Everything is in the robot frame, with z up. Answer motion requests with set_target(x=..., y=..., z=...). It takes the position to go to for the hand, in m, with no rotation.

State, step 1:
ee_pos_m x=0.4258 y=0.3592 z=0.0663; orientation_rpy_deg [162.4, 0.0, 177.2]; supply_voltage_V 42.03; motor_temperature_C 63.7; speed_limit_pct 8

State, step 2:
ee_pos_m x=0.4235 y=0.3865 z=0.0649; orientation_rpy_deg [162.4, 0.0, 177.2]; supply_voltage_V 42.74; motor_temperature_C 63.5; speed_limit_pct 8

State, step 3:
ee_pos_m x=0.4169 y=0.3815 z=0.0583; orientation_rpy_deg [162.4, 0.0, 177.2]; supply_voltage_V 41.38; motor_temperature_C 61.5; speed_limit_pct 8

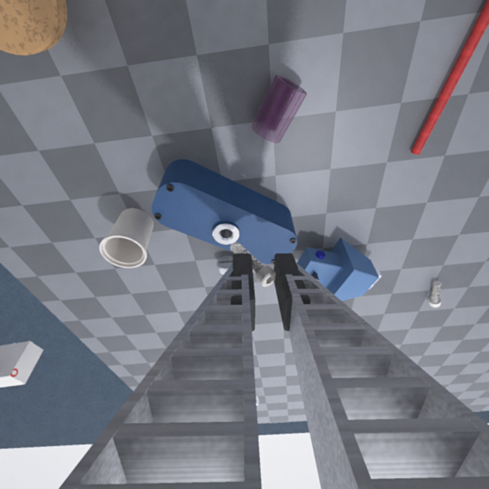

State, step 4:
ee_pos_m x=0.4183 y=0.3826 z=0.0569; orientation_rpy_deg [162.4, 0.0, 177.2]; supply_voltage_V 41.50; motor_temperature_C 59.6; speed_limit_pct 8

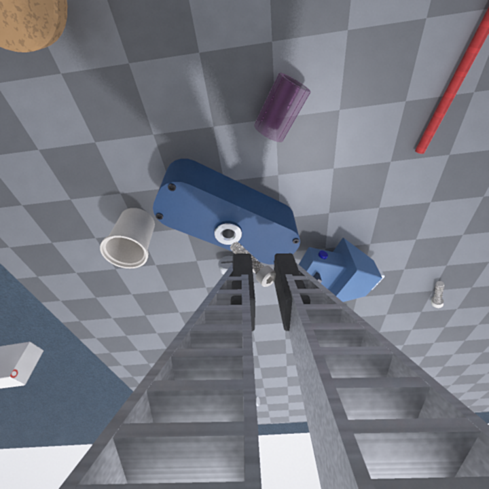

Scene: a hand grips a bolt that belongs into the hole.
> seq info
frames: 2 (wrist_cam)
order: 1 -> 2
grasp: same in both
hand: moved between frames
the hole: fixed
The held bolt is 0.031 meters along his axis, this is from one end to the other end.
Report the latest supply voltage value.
41.50 V
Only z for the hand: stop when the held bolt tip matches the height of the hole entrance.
set_target(x=0.4183, y=0.3826, z=0.0460)
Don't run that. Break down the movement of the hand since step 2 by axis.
x=-0.0052 y=-0.0039 z=-0.0080
